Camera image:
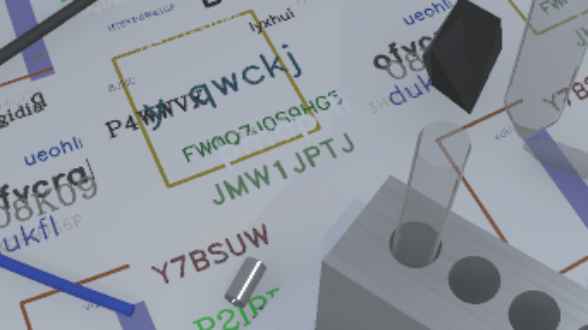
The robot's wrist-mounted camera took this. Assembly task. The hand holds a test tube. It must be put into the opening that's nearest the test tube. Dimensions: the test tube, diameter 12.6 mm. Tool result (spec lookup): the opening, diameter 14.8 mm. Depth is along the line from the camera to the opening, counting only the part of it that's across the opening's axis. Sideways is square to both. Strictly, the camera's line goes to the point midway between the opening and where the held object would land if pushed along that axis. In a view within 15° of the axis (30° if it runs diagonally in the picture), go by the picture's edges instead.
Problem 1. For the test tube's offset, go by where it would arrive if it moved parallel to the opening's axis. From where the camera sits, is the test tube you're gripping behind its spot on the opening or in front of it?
Behind
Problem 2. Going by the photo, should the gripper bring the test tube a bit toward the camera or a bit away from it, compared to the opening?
A bit toward the camera, 4.2 mm.
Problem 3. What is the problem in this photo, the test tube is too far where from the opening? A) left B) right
A
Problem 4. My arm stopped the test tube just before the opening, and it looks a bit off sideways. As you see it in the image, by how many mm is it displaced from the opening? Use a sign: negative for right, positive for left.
+3.1 mm
